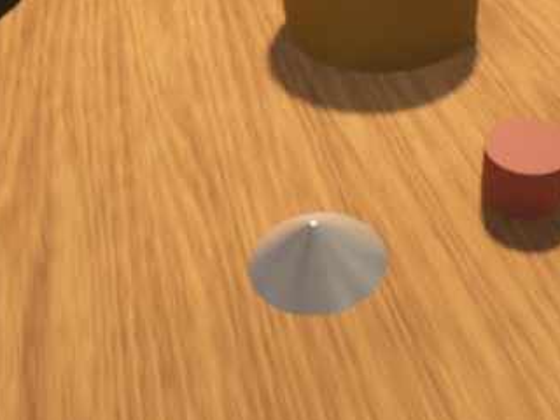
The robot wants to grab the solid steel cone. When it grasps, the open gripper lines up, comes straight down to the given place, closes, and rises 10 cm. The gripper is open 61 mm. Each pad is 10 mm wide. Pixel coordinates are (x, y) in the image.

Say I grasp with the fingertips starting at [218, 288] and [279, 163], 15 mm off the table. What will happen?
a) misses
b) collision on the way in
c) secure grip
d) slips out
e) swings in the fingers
a
